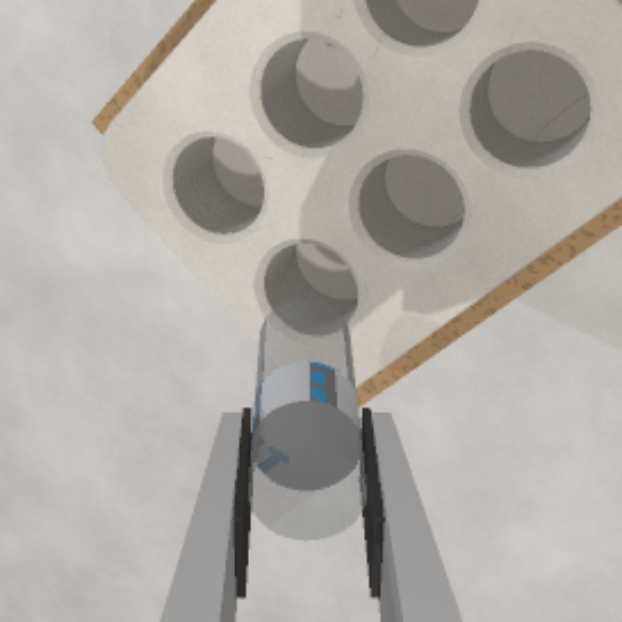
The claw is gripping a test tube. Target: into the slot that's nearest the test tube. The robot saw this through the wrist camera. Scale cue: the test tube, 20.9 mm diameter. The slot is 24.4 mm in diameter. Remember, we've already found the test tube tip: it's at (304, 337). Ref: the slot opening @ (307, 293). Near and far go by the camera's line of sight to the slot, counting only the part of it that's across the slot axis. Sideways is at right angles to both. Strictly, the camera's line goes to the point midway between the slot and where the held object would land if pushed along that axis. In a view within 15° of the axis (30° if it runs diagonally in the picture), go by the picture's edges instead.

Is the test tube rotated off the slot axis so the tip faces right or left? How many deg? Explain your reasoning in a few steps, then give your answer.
Tip at (304, 337)
50 mm back along its center line: (307, 475)
If it were straight, that would be at (211, 452)
The difference has a component of 87.3 px right
At about 5.49 px/mm, that's 87.3 / 5.49 = 15.9 mm
Its back end leans asin(15.9 / 50) = 19° that way, so its tip points left
So: 19 deg left
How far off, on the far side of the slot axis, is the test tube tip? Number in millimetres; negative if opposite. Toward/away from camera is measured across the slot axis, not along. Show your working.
Tip at (304, 337), slot at (307, 293)
Gap along the axis ≈ 12.7 mm
Pushed straight in, it lands at (322, 315)
Its miss has a component of 7.1 px away from the camera
Scale that way ≈ 3.54 px/mm
Offset = 7.1 / 3.54 = 2.0 mm
So: +2.0
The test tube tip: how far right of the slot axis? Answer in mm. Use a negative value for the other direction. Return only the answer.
+6.2
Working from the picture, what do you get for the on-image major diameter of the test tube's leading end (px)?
81
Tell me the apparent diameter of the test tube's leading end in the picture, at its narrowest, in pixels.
70
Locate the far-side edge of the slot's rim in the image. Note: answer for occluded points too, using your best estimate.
(280, 325)
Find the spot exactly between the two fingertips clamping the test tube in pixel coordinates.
(306, 443)
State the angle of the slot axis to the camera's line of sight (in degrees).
31
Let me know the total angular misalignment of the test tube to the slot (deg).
21
